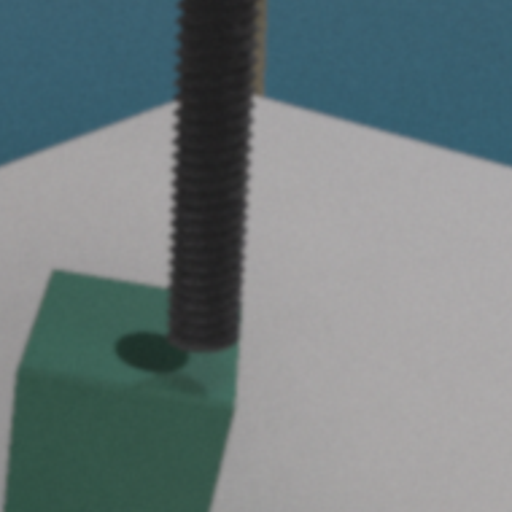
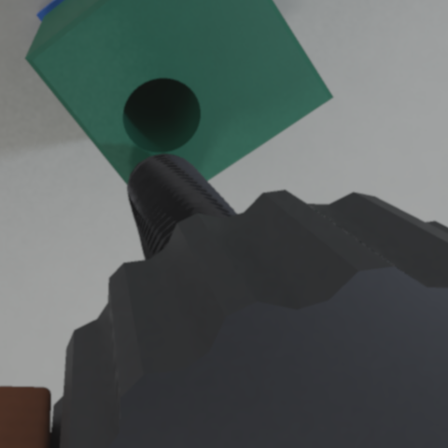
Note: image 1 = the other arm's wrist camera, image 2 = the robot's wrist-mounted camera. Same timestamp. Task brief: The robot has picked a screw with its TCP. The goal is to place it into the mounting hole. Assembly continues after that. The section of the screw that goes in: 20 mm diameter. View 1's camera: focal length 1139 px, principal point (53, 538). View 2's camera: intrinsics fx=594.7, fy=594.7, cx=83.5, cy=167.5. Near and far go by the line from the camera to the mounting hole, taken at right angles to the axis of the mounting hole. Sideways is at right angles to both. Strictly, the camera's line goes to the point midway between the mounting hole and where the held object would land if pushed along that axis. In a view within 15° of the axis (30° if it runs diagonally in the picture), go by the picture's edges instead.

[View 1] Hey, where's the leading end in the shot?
(203, 339)
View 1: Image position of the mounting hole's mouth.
(151, 351)
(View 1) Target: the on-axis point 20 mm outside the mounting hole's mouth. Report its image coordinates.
(163, 287)
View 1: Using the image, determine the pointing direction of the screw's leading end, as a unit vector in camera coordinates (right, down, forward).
[0.03, 0.83, 0.55]
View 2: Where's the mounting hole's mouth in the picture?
(161, 116)
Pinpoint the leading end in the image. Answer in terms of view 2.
(163, 188)
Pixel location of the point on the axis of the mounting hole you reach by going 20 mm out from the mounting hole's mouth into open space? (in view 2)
(171, 140)
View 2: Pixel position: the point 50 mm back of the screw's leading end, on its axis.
(198, 251)
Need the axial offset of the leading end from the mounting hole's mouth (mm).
12.4 mm
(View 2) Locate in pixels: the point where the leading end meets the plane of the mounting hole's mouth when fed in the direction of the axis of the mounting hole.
(158, 171)
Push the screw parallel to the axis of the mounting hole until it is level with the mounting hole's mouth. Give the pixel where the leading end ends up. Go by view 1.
(194, 378)
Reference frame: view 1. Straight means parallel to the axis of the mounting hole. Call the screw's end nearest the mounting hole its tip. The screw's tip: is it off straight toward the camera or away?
Toward, by 6°.
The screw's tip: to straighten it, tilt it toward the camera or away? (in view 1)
Away, by 6°.
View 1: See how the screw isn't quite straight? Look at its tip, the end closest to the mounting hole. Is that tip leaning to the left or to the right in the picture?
Right
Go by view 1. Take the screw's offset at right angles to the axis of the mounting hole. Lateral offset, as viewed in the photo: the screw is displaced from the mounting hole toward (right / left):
Right
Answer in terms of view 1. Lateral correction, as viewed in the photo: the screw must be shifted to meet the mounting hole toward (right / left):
Left
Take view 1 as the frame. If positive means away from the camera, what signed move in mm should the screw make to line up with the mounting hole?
+9.8 mm
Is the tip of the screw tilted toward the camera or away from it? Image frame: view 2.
away
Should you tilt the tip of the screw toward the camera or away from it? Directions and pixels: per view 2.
toward
